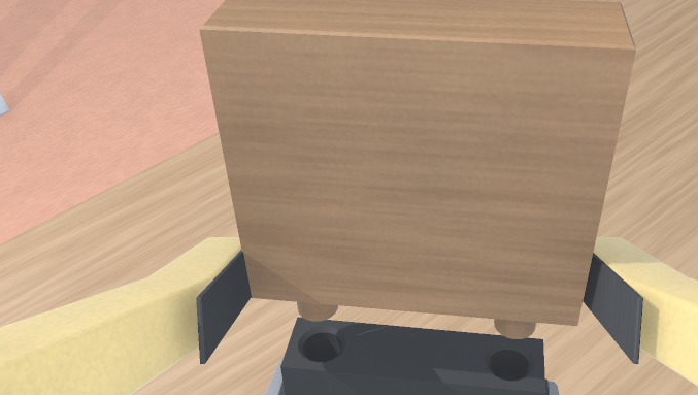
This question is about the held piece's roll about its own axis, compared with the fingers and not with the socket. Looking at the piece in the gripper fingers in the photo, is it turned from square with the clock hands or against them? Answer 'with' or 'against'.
with
